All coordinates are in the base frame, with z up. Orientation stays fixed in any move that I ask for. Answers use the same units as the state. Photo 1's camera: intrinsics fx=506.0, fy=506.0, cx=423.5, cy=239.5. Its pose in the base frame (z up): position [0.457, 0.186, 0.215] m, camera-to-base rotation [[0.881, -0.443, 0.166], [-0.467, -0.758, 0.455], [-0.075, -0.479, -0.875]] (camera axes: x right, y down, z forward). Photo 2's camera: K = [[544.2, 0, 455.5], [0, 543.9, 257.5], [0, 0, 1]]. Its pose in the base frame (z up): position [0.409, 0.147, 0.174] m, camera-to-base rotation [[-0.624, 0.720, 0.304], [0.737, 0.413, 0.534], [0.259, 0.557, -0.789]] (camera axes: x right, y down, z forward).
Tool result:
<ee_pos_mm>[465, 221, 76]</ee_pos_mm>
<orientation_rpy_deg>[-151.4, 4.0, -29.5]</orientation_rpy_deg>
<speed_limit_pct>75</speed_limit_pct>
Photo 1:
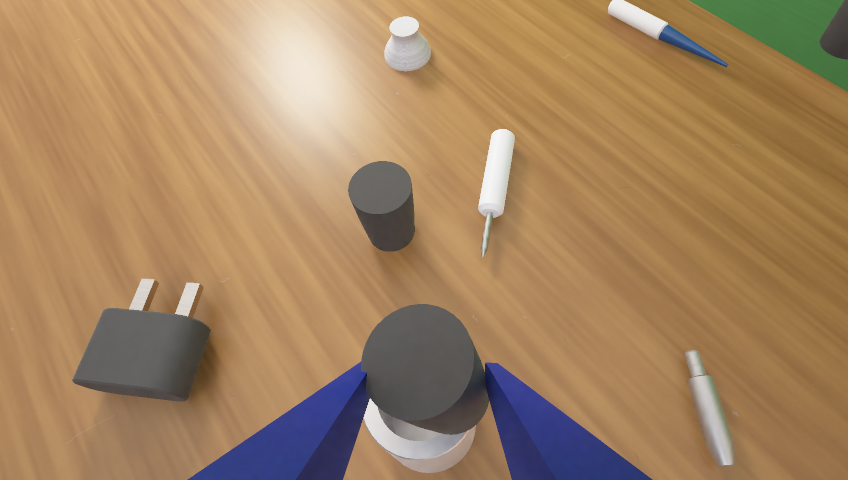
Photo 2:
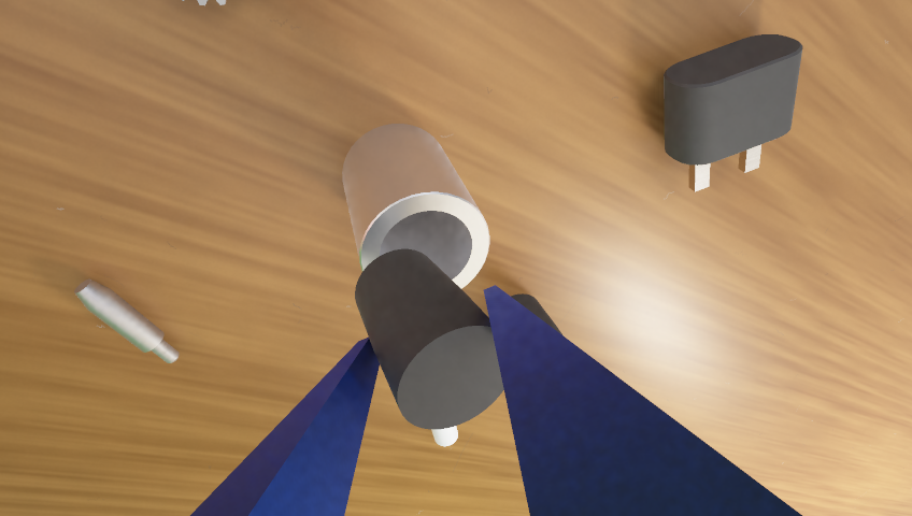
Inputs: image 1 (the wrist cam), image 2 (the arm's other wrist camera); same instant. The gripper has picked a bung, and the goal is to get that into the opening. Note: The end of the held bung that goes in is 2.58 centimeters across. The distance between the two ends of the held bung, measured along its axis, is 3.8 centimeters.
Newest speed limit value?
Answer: 75%
